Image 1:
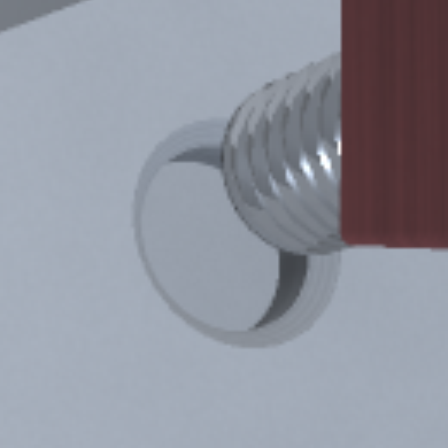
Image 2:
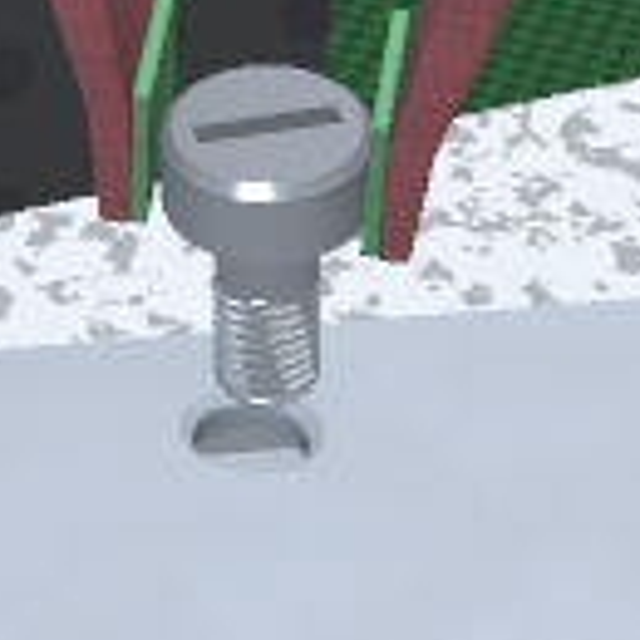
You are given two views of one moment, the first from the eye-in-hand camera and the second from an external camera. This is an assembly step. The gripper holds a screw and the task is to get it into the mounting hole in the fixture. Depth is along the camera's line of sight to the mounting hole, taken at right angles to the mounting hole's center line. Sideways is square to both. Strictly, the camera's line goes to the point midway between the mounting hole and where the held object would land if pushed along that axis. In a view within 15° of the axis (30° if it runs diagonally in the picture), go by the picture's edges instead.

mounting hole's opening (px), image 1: (238, 231)
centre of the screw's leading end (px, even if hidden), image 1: (297, 168)
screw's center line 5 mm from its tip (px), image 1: (331, 157)
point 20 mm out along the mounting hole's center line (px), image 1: (379, 166)
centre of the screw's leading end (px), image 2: (266, 373)
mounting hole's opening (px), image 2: (251, 429)
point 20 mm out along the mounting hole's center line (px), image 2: (259, 320)
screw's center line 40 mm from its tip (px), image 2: (267, 165)
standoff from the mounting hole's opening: 8 mm
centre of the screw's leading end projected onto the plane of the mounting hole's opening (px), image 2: (263, 417)
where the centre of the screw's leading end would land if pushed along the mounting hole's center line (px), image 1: (245, 194)
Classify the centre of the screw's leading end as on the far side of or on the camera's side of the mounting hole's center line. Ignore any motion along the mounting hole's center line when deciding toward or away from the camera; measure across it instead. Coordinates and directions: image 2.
far side
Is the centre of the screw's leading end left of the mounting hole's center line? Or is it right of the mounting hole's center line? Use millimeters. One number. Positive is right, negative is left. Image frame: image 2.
+2
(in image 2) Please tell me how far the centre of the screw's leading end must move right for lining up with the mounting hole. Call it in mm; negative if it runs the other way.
-2
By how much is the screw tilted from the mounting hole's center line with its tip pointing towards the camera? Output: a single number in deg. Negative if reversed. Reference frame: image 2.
-6
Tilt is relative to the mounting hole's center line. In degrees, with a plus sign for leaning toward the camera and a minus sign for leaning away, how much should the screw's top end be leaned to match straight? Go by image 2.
-6°
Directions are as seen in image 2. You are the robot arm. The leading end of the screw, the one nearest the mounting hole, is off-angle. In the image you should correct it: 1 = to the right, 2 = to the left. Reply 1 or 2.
2
